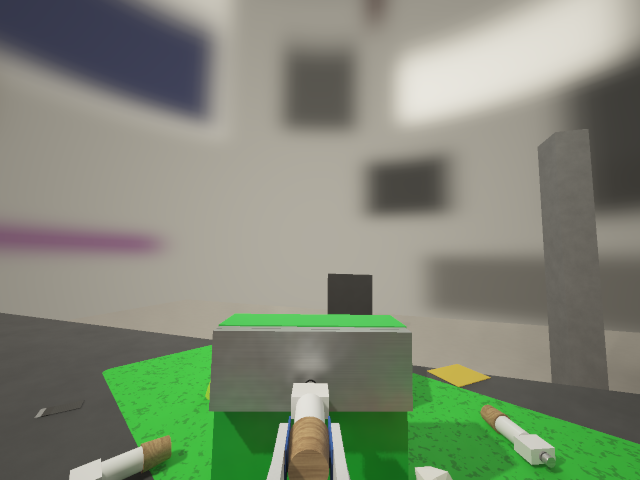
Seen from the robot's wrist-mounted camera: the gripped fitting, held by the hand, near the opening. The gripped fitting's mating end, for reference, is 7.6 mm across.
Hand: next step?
It's lined up and straight, so guide it straight in.
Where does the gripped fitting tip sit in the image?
(310,387)
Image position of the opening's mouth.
(310,386)
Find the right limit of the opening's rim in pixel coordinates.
(316,386)
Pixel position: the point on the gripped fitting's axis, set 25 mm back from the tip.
(309,411)
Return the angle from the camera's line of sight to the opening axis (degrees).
25
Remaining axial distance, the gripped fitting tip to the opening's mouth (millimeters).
2.1 mm
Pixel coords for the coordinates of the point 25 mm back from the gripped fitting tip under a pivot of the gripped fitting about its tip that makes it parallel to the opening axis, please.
(310,411)
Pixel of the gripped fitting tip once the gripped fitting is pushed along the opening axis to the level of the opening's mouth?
(310,386)
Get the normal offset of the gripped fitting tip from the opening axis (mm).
0.1
